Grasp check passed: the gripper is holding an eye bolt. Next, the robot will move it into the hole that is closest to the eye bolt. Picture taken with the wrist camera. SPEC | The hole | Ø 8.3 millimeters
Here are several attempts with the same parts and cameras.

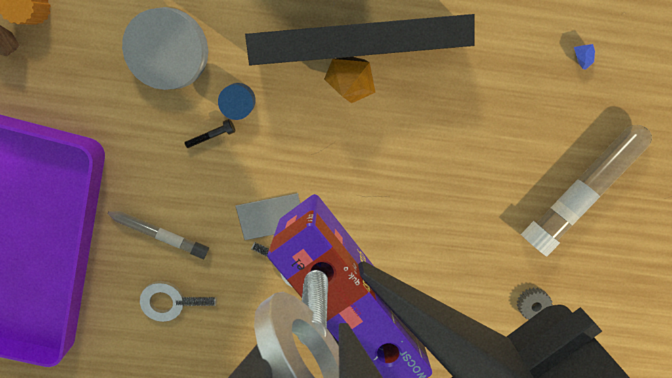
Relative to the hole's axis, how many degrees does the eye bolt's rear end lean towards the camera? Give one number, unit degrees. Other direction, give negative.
0

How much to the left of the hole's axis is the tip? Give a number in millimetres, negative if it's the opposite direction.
2

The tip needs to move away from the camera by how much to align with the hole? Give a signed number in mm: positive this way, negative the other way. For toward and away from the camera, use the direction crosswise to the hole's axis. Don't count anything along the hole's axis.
1
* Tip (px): (316,281)
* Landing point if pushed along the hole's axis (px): (317,269)
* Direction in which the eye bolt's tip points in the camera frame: [0.00, -0.25, 0.97]
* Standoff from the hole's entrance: 9 mm

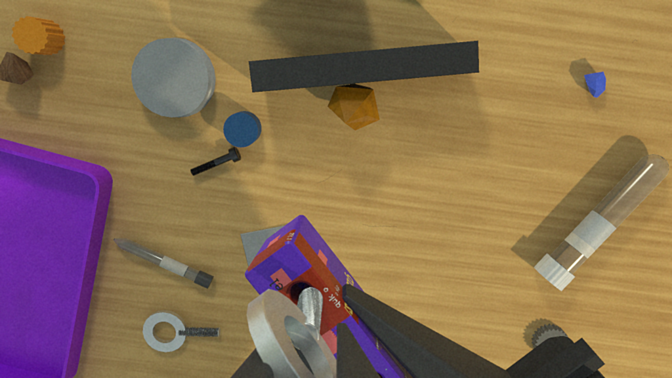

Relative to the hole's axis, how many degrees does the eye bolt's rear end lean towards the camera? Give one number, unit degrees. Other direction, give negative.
5

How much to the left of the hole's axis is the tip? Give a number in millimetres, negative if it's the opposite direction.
-4

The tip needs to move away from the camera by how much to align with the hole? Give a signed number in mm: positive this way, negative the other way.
0
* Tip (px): (311,298)
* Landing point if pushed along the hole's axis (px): (311,297)
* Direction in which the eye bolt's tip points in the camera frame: [0.01, -0.10, 1.00]
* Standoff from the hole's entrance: 1 mm

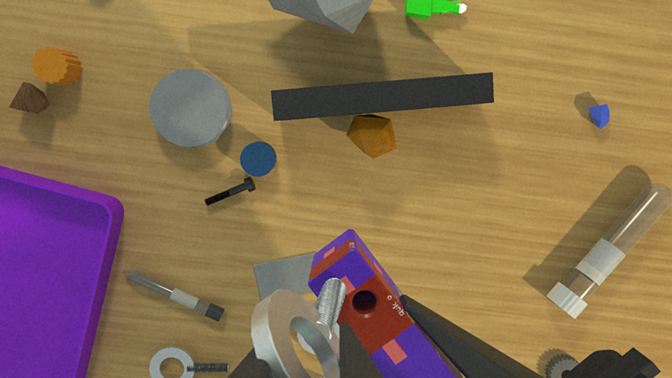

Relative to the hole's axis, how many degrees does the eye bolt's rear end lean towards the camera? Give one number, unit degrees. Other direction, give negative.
-5

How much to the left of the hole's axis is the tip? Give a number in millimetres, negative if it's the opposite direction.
9

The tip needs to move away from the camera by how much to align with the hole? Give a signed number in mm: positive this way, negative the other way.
6
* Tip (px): (334,288)
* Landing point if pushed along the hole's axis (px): (334,288)
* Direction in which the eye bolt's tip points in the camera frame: [0.14, -0.18, 0.97]
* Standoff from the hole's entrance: 1 mm

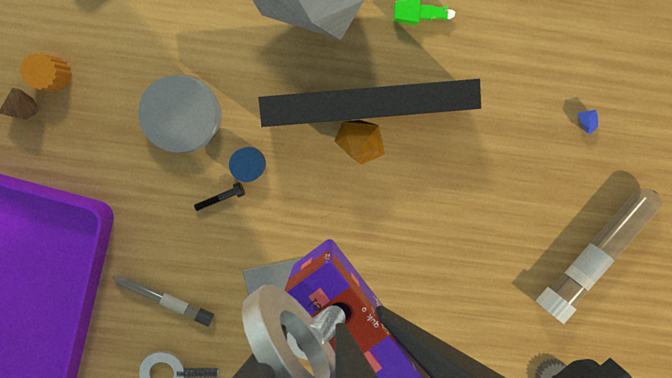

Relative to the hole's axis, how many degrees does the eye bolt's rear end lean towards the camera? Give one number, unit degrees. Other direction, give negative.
9

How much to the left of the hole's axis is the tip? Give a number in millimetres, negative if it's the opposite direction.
2

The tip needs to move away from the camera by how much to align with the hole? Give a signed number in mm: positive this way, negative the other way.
0
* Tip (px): (333,317)
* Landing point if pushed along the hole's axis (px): (333,315)
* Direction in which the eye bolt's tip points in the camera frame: [0.19, 0.06, 0.98]
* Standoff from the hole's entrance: 2 mm

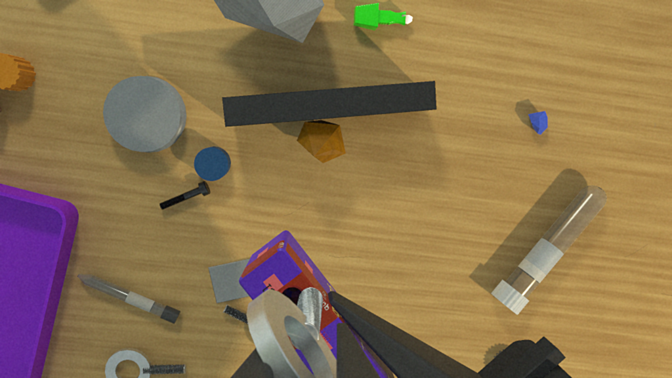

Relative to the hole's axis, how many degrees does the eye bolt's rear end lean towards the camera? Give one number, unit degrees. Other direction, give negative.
-1

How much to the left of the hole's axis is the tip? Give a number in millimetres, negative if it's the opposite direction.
-6

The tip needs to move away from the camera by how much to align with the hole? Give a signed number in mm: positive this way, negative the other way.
5
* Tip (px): (311,298)
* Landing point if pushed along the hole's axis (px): (311,287)
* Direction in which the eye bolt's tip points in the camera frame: [0.01, -0.10, 1.00]
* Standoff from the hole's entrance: 14 mm

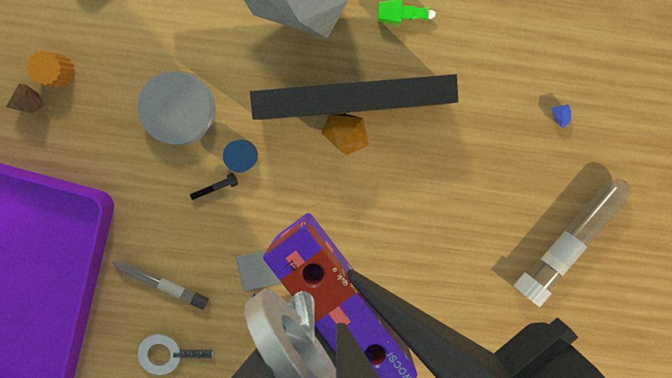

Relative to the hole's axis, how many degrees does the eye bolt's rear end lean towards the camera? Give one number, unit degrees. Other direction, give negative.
2

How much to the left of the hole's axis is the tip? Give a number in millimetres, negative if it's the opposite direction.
1

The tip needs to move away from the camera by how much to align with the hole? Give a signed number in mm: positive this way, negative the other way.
-3
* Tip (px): (302,302)
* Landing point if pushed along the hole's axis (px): (307,282)
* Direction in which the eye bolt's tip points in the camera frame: [-0.04, -0.06, 1.00]

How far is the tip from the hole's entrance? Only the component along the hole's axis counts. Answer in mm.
Can't tell exactly from nearly end-on: about 13 to 34 mm. A look from the side would settle it.
